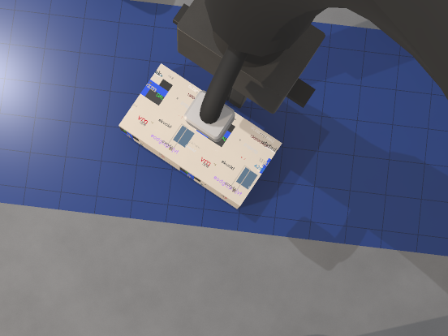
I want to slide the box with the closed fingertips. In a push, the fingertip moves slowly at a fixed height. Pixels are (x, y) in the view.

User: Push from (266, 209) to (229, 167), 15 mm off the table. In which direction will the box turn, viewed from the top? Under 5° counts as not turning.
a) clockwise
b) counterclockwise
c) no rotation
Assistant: c
